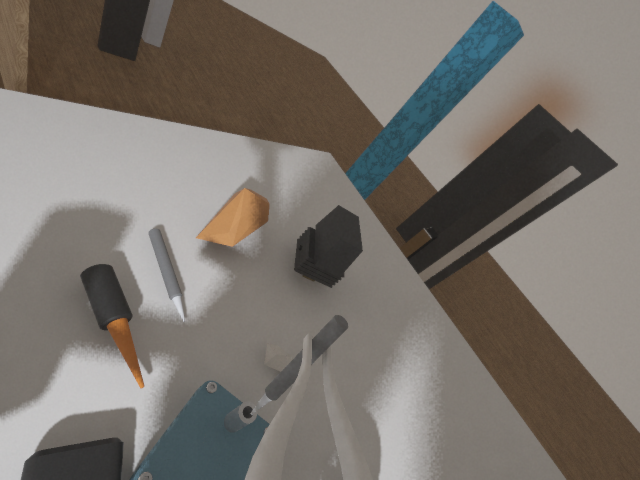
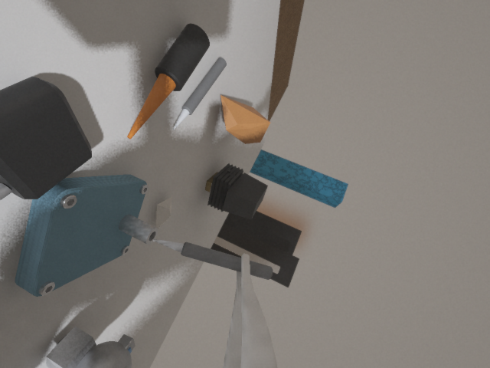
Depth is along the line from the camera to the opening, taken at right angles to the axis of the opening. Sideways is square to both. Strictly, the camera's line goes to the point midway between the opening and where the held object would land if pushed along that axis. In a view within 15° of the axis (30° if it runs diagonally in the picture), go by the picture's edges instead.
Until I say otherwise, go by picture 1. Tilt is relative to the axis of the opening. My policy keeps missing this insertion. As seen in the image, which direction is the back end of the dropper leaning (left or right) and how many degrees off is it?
Right, 6 degrees
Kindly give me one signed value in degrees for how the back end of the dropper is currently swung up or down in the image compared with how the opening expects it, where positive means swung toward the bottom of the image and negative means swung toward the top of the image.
-18°
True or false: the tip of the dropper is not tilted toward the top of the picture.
True
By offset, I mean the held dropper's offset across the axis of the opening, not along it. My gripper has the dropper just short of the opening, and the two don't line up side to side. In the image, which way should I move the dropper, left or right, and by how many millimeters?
Left, 2 mm
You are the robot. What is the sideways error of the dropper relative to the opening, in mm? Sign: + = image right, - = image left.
+2 mm
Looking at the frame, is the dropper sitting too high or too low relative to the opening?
Too low
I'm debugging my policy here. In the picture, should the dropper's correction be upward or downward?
Upward
